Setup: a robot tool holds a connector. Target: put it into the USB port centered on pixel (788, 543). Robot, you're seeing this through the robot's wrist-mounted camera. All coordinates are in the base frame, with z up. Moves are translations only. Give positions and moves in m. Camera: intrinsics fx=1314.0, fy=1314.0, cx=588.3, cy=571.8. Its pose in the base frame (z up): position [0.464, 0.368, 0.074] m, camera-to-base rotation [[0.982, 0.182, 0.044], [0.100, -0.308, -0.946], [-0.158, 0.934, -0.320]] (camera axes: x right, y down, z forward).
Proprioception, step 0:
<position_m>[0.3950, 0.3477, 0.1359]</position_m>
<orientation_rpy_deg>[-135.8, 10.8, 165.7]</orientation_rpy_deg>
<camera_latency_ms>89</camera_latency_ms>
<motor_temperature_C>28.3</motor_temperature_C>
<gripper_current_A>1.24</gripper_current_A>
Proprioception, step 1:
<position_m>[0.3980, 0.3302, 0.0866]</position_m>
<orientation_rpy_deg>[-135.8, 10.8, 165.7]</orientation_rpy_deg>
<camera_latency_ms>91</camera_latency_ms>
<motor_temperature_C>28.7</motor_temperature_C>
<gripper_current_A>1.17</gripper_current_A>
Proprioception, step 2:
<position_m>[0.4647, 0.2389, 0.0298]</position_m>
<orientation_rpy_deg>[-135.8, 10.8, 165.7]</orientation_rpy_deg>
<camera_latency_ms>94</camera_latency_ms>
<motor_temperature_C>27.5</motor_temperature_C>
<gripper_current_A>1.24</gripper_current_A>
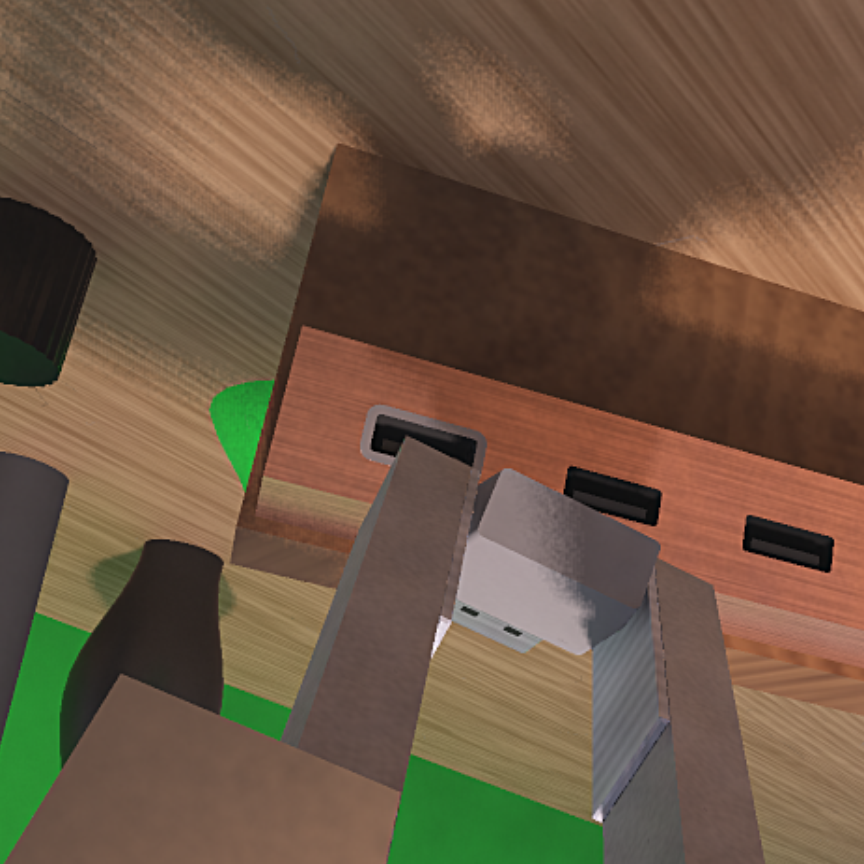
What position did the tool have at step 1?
[0.3980, 0.3302, 0.0866]

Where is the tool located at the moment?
[0.4647, 0.2389, 0.0298]
